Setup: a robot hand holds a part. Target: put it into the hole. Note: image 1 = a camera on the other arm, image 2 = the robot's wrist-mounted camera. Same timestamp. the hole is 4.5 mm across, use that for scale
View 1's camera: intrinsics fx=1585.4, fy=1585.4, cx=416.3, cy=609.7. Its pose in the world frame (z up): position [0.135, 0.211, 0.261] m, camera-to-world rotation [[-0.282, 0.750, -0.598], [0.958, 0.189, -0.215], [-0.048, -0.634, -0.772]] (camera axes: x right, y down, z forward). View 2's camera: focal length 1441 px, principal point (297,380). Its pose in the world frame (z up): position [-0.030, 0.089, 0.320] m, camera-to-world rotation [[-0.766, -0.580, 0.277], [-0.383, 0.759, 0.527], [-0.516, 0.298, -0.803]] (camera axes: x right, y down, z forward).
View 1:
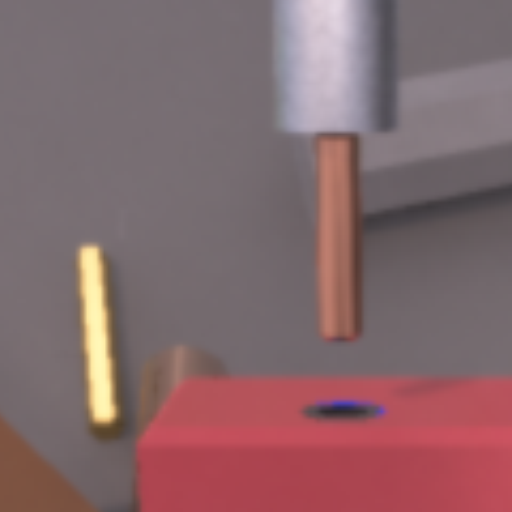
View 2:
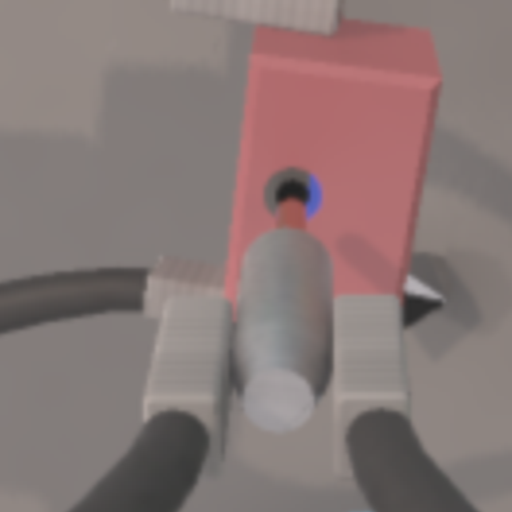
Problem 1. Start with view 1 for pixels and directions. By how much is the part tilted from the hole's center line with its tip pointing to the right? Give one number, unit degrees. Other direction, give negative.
0

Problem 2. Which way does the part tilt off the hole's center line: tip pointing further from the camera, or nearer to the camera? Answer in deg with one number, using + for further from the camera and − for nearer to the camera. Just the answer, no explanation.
0
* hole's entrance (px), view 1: (342,411)
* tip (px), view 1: (340,339)
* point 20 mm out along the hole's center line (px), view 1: (339,184)
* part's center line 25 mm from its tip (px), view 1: (336,42)
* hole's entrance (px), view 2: (292,195)
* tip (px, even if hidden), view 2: (291,213)
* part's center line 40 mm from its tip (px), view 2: (281,357)
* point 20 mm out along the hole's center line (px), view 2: (289,255)
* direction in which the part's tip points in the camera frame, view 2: [0.02, -0.47, 0.88]
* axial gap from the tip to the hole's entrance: 6.6 mm
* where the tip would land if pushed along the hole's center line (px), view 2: (292,194)
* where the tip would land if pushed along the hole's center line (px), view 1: (341,411)
